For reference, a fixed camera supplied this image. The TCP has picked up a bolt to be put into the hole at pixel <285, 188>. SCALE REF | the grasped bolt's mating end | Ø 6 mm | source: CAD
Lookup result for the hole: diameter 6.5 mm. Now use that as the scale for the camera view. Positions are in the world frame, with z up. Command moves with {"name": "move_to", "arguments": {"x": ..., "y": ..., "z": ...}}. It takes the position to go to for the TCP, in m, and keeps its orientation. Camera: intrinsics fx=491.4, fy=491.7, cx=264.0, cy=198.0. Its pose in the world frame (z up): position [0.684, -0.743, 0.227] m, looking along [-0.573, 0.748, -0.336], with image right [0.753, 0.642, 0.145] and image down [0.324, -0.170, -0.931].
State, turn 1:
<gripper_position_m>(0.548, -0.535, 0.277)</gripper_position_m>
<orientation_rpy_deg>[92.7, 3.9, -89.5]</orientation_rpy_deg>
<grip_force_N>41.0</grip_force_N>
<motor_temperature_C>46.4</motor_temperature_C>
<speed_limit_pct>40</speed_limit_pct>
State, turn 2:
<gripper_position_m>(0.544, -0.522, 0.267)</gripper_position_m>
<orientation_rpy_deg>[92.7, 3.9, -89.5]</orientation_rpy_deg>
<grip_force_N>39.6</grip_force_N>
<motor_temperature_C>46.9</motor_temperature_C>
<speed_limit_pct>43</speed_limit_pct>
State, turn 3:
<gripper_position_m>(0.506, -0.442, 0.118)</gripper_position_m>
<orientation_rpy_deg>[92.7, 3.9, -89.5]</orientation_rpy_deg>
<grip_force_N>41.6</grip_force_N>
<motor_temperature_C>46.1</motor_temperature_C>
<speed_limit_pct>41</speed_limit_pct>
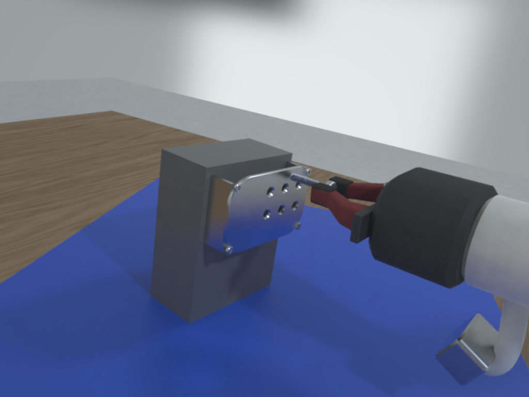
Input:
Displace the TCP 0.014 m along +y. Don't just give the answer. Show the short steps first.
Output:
Now at (0.506, -0.442, 0.118)
Move by (0.000, 0.014, 0.000)
x: 0.506 + 0.000 = 0.506
y: -0.442 + 0.014 = -0.428
z: 0.118 + 0.000 = 0.118
Answer: {"name": "move_to", "arguments": {"x": 0.506, "y": -0.428, "z": 0.118}}

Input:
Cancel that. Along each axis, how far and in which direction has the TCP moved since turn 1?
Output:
(-0.042, 0.093, -0.159)

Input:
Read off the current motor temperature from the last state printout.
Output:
46.1 C
